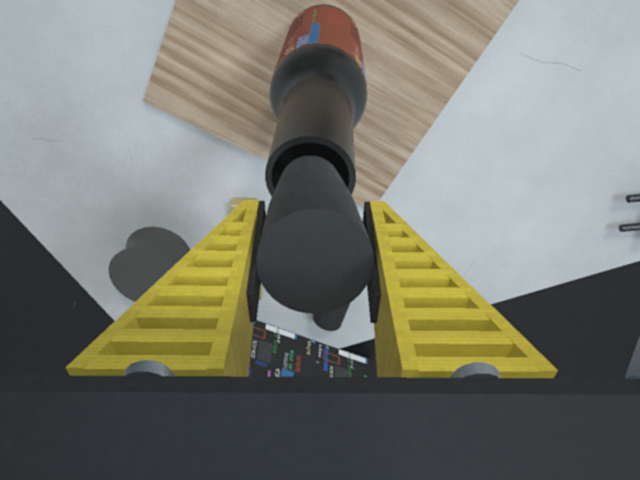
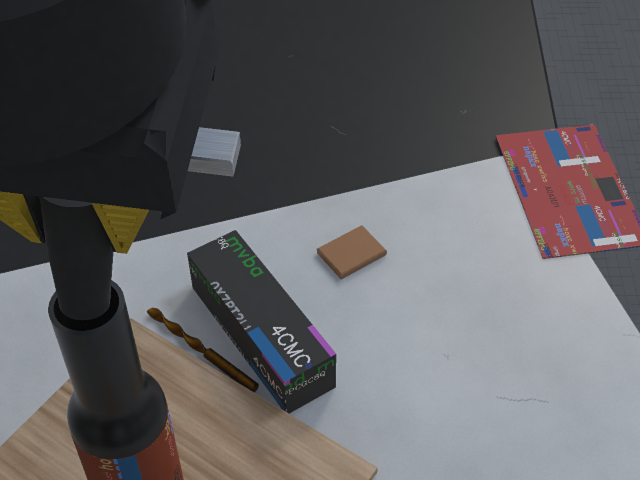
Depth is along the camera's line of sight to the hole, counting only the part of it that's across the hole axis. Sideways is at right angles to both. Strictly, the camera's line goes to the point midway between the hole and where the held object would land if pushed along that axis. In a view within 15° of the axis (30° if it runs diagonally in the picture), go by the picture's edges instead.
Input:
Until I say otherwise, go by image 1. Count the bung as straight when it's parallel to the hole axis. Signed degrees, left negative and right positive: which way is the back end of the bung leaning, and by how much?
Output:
+3°
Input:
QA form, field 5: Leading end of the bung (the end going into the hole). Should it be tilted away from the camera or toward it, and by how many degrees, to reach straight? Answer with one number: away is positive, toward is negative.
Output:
-11°
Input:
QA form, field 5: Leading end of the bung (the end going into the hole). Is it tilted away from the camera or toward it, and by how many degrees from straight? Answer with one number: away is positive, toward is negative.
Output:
11°
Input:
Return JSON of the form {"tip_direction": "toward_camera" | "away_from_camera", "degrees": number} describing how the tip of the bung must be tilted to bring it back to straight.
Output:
{"tip_direction": "toward_camera", "degrees": 11}
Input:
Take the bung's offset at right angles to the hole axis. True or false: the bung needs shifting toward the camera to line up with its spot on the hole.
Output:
True
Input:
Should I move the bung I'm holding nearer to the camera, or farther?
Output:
I should move it nearer.
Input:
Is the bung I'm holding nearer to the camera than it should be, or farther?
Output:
It's farther than it should be.
